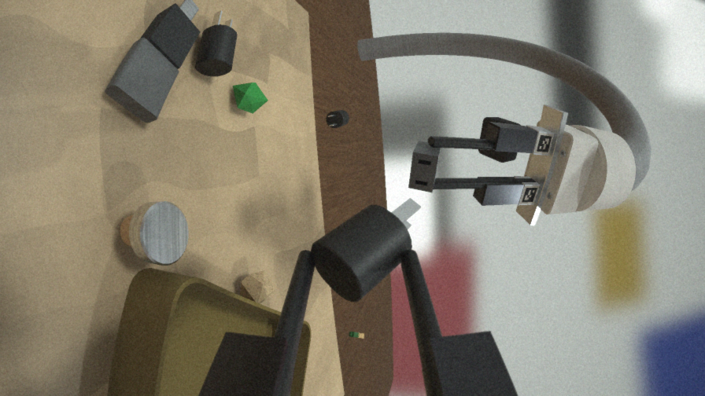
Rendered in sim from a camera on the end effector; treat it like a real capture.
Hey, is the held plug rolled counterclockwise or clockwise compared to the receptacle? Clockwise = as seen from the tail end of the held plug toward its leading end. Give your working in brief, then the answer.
Across its leading end, its midline runs from [405, 207] to [416, 216]
Matched to the receptacle, that would run from [405, 209] to [416, 215]
So it's rolled about 17° clockwise
So: Clockwise

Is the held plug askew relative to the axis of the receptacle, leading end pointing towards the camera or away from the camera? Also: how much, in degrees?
12 deg towards

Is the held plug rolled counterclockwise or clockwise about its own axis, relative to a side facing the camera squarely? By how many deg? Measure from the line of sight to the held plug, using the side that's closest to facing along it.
17 deg counterclockwise

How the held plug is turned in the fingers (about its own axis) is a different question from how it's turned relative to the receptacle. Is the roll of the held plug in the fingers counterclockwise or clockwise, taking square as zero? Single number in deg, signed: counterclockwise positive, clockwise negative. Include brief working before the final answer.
Across its leading end, its midline runs from [405, 207] to [416, 216]
Square in the fingers, that would run from [405, 209] to [416, 215]
So it's rolled about 15° clockwise
So: -15

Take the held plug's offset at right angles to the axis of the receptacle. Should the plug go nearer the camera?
Yes

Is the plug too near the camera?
No

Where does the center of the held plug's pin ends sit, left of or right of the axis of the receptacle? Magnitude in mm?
0.6 mm right

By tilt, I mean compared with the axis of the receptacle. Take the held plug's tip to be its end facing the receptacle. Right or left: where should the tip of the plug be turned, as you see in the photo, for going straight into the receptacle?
left
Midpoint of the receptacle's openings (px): [422, 172]
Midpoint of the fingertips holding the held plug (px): [357, 258]
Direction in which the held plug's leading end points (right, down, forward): [0.69, -0.44, 0.57]
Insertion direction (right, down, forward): [0.33, -0.44, 0.84]
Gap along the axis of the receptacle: 42.7 mm
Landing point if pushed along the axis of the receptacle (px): [423, 176]
